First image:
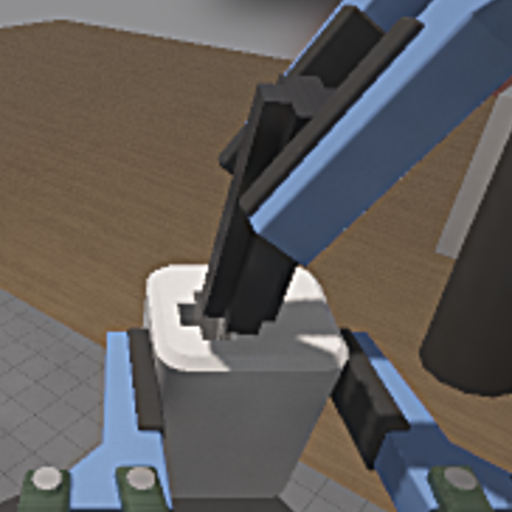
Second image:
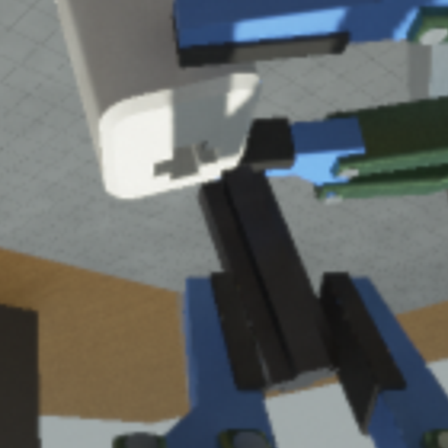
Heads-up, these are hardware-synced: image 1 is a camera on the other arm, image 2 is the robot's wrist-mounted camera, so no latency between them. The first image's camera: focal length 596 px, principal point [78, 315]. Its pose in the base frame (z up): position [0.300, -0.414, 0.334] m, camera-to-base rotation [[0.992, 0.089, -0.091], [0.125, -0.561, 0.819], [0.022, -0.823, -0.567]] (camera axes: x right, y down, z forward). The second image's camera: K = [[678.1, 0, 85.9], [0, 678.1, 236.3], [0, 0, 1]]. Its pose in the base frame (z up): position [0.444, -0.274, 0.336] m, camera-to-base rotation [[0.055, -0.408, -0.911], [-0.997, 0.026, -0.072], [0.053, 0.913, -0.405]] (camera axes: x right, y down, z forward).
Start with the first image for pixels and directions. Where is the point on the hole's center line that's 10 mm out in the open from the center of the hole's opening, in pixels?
[222, 278]
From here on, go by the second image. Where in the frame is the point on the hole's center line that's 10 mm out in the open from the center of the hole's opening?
[200, 203]
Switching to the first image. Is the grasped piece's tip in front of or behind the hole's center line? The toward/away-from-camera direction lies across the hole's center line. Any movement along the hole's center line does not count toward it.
In front
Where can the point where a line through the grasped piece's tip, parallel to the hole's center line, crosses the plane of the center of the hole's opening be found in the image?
[229, 337]
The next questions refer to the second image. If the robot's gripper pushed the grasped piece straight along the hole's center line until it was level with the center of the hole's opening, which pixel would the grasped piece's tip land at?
[218, 151]
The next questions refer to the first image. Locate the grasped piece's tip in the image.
[236, 308]
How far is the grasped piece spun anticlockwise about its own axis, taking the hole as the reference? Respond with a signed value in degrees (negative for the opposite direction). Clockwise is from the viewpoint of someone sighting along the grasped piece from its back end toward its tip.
-4
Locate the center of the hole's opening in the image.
[214, 313]
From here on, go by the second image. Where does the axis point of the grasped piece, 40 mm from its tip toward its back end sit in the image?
[299, 365]
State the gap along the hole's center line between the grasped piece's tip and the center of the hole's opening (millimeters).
8.1 mm
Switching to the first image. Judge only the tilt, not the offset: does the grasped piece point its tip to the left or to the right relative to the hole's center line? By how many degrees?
Left, 3°
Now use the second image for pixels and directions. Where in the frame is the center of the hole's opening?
[187, 163]
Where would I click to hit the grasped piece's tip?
[230, 183]
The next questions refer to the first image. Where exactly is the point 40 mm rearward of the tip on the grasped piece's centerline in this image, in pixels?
[302, 114]
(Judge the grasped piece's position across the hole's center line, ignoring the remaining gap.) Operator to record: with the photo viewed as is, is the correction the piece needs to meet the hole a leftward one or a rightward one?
Leftward
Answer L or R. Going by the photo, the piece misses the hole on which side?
R
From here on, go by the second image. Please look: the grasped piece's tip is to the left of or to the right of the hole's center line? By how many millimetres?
Right, 7.1 mm
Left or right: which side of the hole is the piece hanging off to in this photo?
right
